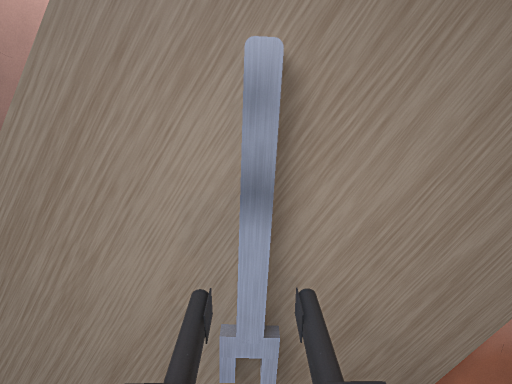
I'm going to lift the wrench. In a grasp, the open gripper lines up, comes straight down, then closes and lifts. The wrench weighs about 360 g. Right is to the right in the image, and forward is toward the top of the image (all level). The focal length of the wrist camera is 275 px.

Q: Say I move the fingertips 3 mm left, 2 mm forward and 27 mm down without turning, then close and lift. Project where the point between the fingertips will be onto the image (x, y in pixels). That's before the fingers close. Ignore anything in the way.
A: (248, 267)

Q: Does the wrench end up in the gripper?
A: Yes.
